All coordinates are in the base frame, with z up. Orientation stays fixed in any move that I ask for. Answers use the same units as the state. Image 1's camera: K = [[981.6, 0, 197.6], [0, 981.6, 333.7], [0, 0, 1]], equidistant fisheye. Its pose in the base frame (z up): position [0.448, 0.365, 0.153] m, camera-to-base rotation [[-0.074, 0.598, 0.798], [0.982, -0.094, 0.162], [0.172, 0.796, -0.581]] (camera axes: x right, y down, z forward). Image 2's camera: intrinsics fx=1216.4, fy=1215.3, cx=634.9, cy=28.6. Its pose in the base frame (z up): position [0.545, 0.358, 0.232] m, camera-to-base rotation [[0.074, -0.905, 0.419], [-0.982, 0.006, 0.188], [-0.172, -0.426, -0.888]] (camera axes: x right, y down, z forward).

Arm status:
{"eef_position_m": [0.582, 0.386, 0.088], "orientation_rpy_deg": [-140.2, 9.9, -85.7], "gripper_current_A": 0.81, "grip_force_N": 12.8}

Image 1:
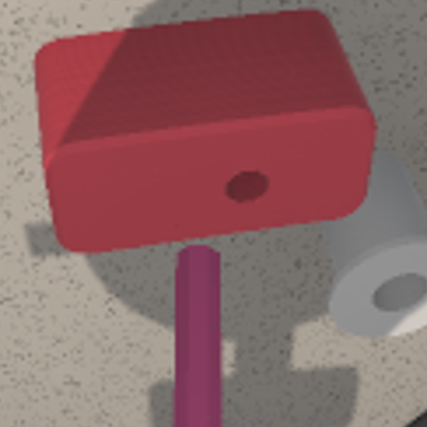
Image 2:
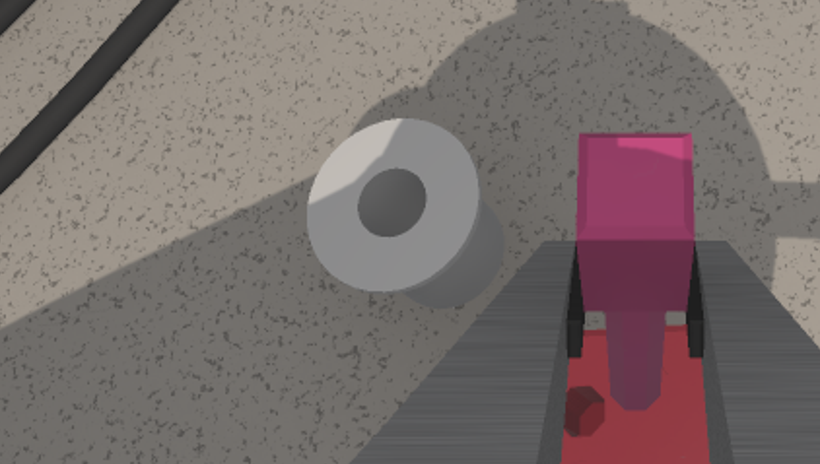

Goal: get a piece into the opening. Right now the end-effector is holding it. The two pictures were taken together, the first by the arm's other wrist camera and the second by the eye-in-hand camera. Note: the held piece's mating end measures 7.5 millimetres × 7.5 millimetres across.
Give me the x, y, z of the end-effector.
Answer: [0.582, 0.386, 0.088]
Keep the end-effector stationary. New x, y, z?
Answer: [0.582, 0.386, 0.088]
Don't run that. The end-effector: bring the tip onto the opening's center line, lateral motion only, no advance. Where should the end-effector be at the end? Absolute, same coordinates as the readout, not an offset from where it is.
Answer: [0.580, 0.397, 0.088]
